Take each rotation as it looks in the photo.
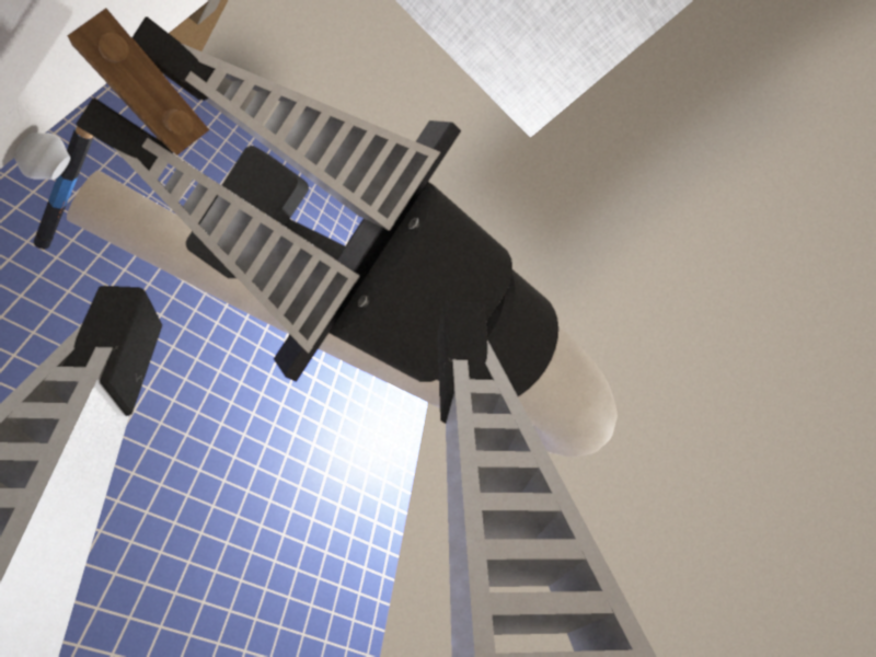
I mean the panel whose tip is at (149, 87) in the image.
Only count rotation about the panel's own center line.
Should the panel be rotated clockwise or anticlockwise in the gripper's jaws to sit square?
anticlockwise
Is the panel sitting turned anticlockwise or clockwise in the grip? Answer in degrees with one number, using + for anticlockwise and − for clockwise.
-16.4
